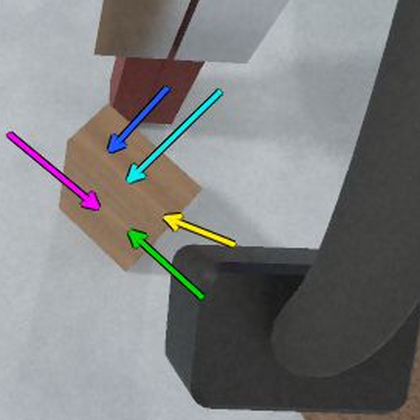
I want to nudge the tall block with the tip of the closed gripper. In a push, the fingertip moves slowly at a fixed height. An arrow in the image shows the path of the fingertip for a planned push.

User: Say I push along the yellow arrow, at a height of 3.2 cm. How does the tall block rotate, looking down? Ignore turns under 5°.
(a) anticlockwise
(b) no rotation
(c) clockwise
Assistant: b
